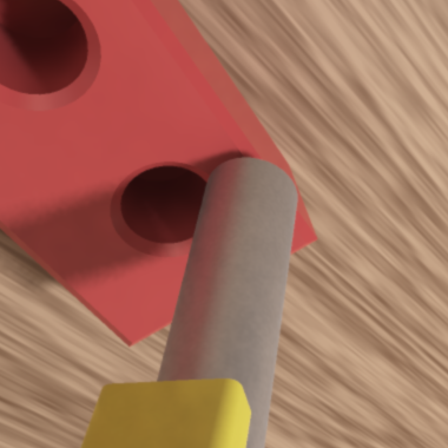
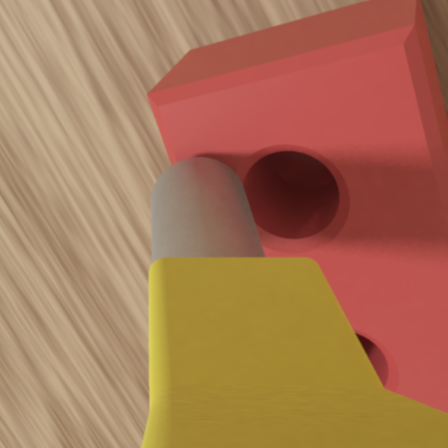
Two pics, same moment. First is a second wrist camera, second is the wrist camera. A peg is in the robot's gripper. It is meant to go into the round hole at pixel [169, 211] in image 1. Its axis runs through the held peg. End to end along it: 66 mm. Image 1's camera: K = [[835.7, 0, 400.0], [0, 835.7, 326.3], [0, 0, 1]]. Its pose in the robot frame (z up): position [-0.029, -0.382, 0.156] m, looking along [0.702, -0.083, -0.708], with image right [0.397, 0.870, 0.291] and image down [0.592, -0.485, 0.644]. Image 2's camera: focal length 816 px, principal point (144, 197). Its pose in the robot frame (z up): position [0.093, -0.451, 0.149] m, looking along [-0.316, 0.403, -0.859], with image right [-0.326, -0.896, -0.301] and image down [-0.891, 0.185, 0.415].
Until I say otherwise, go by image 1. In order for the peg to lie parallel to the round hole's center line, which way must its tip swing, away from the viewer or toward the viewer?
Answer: away

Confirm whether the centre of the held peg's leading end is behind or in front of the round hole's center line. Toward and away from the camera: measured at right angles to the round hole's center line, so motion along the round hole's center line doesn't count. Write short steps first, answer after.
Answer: Image 1: tip at (252, 194), round hole at (169, 211)
Image 2: tip at (198, 201), round hole at (288, 200)
Let g be the gap along the axis, d the offset away from image 1's camera, and s the offset to the right in image 1
s ≈ 14.2 mm
In image 1 it looks -1.0 mm out along the axis: 0.55 g + 0.83 d - 0.07 s = -1.0
In image 2 it looks 5.0 mm out along the axis: 0.44 g - 0.88 d + 0.18 s = 5.0
Solving: g = 2.4 mm, d = -1.6 mm
Final answer: in front

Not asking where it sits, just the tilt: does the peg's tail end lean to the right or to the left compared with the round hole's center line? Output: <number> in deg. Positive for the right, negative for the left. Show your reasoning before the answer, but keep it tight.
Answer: Tip at (252, 194)
30 mm back along its center line: (227, 324)
If it were straight, that would be at (286, 304)
The difference has a component of 61.9 px to the left
At about 6.93 px/mm, that's 61.9 / 6.93 = 8.9 mm
Its tail end leans asin(8.9 / 30) = 17° that way, so its tip points to the right
Final answer: -17

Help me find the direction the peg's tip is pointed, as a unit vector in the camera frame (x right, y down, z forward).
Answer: [0.00, -0.74, 0.67]

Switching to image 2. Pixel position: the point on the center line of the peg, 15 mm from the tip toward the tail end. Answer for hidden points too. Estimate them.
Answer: (204, 240)

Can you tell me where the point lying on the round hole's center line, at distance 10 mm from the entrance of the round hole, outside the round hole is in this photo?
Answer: (278, 228)

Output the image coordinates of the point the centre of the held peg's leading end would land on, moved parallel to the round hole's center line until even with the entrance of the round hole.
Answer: (201, 195)

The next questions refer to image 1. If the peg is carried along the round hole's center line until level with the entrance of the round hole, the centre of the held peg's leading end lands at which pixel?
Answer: (249, 186)
